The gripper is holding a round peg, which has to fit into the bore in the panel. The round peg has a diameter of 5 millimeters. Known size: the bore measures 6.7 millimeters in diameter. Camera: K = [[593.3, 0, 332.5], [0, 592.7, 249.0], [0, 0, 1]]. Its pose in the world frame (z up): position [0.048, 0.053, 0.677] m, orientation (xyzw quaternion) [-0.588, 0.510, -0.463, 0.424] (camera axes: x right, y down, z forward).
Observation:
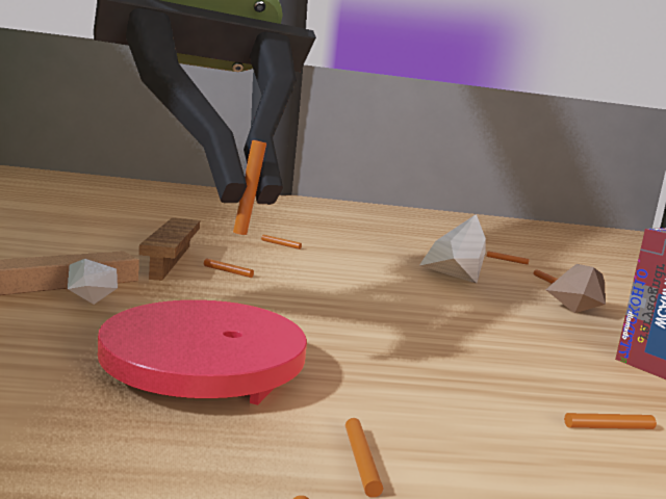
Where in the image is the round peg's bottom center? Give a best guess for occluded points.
[240, 233]
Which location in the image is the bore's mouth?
[233, 334]
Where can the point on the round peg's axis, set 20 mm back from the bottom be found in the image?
[251, 177]
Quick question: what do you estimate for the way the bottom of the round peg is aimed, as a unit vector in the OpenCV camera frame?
[-0.23, 0.96, 0.17]
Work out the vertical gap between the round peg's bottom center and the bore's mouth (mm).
37 mm
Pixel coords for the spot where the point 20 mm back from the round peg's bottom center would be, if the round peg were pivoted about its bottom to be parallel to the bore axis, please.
[244, 176]
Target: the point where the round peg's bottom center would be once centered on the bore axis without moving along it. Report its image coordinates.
[241, 234]
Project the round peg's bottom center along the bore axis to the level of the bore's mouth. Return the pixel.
[232, 332]
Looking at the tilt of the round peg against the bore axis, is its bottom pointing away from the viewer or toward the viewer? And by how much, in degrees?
Toward, 1°
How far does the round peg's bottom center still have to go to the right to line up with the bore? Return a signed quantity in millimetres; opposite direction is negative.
0
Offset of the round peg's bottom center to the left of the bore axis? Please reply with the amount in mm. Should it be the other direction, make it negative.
0
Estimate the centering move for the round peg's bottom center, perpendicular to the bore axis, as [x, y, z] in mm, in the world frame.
[-1.4, -0.7, 0.0]
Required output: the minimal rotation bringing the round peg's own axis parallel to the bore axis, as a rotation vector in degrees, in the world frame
[-7, -2, 0]
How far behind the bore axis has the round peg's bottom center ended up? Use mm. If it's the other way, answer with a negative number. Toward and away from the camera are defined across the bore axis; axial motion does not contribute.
1
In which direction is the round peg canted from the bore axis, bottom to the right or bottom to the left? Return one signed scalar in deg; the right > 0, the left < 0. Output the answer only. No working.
-7
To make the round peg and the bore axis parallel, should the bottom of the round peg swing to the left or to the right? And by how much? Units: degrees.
Right, 7°
